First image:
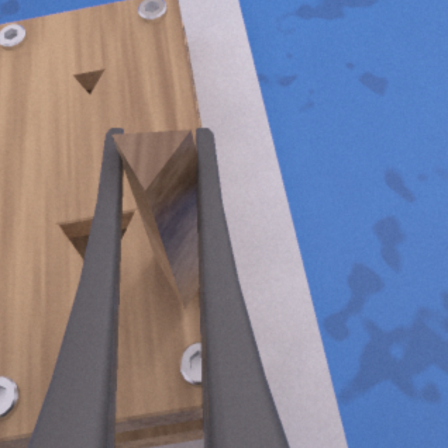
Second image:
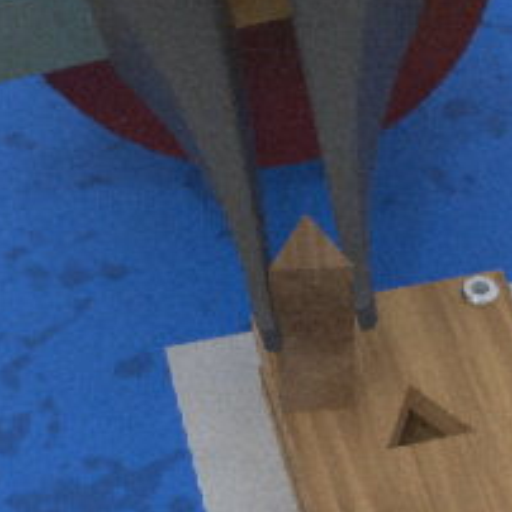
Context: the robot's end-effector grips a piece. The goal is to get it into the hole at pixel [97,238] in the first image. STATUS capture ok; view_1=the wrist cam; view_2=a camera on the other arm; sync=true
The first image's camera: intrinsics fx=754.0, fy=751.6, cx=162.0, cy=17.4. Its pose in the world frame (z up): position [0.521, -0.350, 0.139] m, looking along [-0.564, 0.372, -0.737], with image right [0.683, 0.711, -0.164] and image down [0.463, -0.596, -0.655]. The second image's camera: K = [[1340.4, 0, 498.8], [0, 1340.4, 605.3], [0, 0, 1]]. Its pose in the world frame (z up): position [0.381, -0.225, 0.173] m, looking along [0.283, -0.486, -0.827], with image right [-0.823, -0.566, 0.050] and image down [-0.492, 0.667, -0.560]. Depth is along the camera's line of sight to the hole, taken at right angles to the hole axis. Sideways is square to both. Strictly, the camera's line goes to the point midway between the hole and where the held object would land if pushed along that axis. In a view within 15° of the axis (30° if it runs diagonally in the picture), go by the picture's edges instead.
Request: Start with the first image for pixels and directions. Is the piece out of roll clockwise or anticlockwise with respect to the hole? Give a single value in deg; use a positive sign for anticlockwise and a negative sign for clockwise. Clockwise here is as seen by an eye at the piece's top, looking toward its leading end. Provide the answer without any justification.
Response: -9
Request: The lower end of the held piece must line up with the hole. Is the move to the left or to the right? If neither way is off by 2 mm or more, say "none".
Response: left
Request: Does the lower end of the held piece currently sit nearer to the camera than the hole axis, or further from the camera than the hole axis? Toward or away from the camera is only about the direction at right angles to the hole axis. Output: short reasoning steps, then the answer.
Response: The first image: leading end at (186, 272), hole at (97, 238)
The second image: leading end at (316, 393), hole at (423, 419)
Let g be the gap along the axis, d the offset away from the first image's camera, and s the offset to the right in the first image
s ≈ 10.9 mm
In the first image it looks -11.3 mm out along the axis: 0.48 g + 0.87 d - 0.07 s = -11.3
In the second image it looks 3.6 mm out along the axis: 0.67 g - 0.62 d - 0.41 s = 3.6
Solving: g = 0.6 mm, d = -12.4 mm
Answer: nearer
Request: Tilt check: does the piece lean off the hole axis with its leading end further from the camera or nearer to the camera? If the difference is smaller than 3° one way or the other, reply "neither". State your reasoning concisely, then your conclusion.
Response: If it were straight, the piece would be seen about 24° from end-on
It's seen about 31° from end-on
Its top leans 31 - 24 = 7° further from the camera, so its leading end points nearer to the camera
Answer: nearer
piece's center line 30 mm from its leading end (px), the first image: (150, 154)
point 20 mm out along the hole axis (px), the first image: (66, 178)
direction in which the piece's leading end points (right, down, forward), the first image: [0.18, 0.74, 0.65]
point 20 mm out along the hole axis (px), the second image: (424, 320)
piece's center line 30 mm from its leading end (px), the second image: (309, 253)
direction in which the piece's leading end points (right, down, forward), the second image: [-0.09, 0.46, 0.88]
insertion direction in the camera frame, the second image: [-0.05, 0.56, 0.83]
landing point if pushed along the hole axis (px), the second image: (316, 396)
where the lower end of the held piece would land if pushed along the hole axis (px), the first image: (187, 273)
